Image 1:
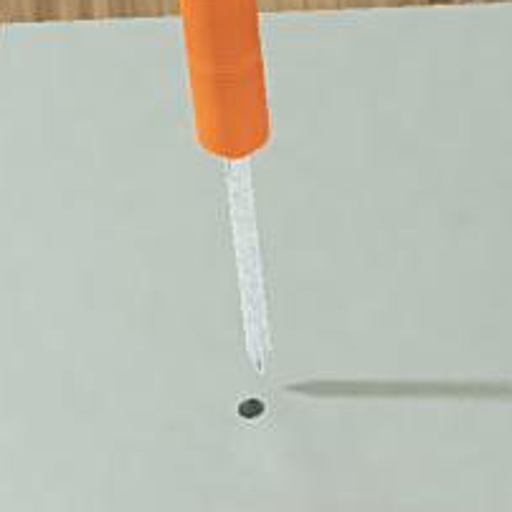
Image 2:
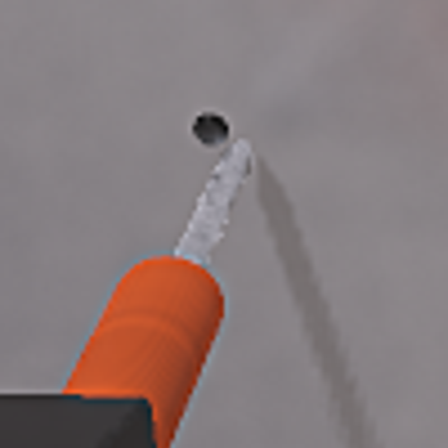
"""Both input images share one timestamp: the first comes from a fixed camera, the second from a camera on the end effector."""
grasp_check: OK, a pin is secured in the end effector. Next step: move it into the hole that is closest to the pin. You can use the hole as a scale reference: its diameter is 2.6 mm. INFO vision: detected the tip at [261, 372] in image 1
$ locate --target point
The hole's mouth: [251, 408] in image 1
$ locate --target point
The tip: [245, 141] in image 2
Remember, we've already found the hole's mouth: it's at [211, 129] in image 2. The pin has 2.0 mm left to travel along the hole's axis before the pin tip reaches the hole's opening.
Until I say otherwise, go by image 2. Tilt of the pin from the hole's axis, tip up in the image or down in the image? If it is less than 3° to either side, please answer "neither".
neither
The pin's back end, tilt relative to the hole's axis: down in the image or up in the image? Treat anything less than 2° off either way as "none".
none
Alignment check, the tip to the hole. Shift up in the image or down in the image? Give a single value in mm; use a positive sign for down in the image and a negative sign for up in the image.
-0.3
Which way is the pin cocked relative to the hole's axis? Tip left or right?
Left
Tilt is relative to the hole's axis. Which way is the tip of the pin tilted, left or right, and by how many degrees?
Left, 7 degrees
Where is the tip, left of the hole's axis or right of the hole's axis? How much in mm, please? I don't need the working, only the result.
Right, 3.1 mm
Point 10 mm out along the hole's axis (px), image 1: [236, 340]
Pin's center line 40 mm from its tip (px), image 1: [222, 39]
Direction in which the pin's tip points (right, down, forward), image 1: [-0.02, 0.68, 0.73]
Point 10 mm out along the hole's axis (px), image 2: [169, 176]
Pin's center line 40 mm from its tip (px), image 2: [136, 376]
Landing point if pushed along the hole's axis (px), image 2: [253, 132]
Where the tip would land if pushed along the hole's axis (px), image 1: [264, 386]
